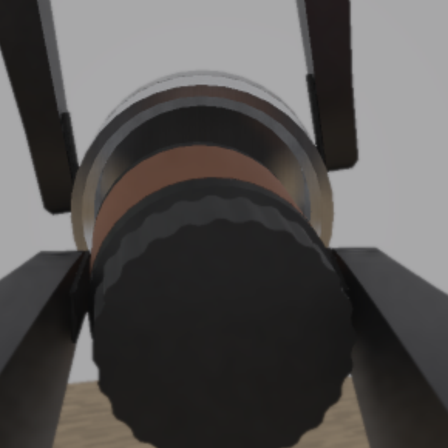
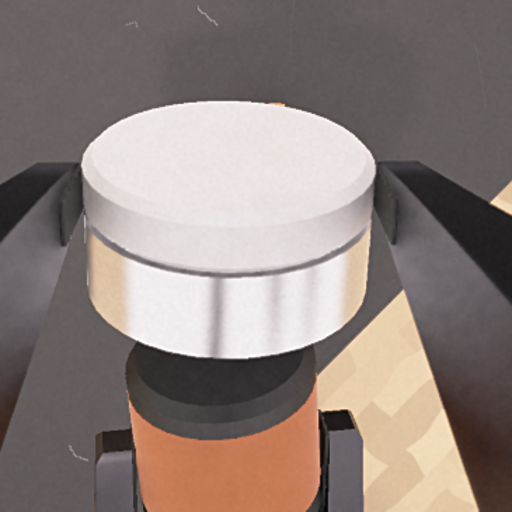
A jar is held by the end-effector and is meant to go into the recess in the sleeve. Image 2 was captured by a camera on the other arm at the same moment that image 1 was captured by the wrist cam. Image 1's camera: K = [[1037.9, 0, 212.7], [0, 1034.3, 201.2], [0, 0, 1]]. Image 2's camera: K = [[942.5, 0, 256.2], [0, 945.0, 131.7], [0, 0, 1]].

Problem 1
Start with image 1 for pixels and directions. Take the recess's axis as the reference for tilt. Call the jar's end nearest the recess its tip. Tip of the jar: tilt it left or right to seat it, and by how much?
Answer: Right by 5°

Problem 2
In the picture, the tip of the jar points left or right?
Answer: left

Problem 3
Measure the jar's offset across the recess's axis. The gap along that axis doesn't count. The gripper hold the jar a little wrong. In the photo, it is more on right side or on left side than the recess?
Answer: Left side
